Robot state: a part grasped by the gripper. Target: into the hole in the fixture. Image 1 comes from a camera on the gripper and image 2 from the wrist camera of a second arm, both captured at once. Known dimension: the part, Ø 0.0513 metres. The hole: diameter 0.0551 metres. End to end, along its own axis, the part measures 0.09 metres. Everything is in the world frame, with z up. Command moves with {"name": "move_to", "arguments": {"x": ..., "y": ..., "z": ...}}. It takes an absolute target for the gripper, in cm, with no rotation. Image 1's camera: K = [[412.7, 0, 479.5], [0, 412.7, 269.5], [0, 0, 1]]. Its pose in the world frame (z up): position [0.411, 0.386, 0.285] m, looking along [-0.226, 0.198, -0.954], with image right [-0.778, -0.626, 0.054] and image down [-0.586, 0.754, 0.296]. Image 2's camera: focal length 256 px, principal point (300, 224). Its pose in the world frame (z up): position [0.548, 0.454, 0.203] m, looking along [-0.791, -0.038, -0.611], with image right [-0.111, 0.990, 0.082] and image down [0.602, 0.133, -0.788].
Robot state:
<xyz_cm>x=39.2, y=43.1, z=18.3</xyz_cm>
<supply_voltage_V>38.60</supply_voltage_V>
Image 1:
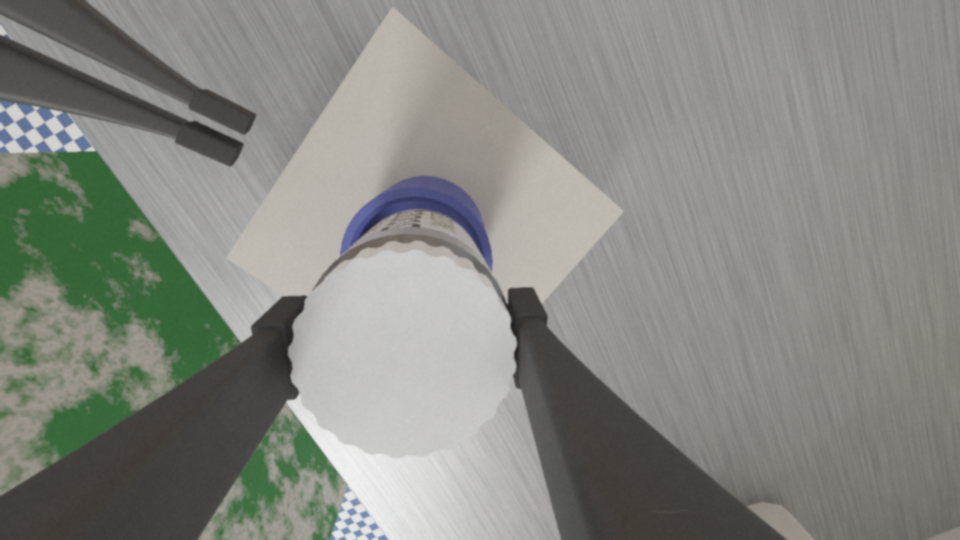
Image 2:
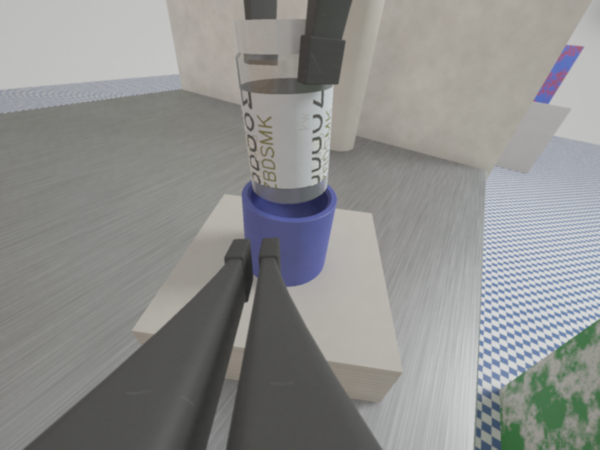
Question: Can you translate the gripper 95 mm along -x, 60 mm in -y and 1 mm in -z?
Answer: {"name": "move_to", "arguments": {"x": 29.7, "y": 37.1, "z": 18.2}}
